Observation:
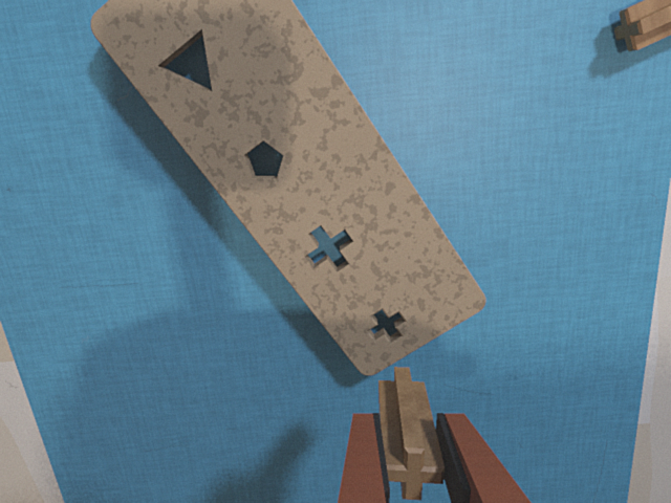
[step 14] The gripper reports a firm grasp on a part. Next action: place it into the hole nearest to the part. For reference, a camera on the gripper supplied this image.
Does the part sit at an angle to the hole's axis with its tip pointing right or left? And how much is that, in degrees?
Right, 3°

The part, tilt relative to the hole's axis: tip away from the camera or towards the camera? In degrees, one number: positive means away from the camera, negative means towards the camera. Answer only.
4

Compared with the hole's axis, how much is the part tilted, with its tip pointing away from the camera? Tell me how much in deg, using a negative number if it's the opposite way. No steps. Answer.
4

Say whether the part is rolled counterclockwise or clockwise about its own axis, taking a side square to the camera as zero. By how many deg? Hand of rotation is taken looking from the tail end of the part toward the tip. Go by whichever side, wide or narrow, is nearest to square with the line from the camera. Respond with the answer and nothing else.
Clockwise, 9°

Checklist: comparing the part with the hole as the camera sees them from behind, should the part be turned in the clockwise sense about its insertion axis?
No

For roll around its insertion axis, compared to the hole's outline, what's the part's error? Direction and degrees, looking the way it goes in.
Clockwise 35°

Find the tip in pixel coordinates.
(400, 386)

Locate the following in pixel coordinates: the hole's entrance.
(386, 326)

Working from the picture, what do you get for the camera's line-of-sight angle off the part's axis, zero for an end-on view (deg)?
31°

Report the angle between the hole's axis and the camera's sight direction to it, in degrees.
28°

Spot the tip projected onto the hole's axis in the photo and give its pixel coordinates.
(401, 386)

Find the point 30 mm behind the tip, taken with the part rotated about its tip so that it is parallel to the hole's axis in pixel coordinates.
(417, 455)

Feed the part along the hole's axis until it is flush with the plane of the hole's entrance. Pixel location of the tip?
(386, 326)
